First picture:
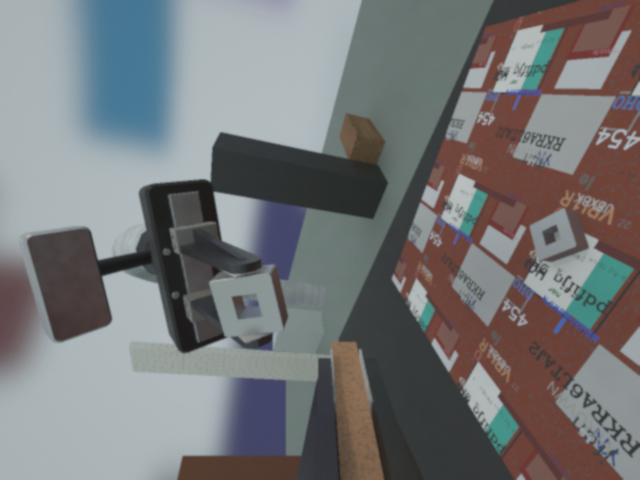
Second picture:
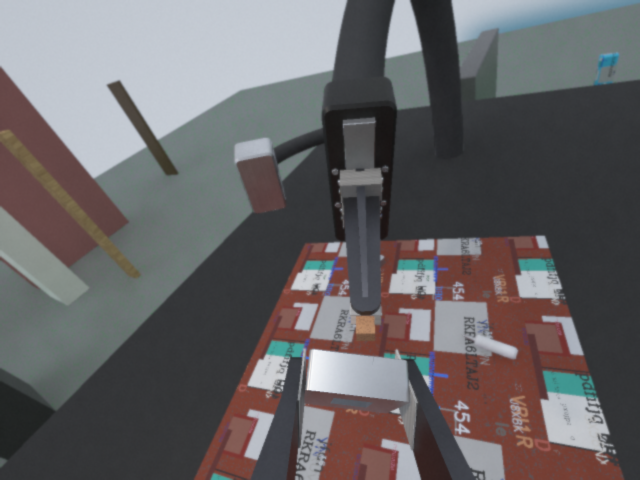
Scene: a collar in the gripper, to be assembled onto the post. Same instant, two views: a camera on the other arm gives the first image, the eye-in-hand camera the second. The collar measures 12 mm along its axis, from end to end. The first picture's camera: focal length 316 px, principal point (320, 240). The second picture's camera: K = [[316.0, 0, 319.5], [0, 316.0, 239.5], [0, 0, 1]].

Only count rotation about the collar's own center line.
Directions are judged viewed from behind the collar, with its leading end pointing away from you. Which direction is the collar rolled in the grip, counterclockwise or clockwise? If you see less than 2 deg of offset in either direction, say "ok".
clockwise
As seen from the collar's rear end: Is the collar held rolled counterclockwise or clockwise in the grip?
clockwise
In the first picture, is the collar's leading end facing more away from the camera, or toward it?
toward
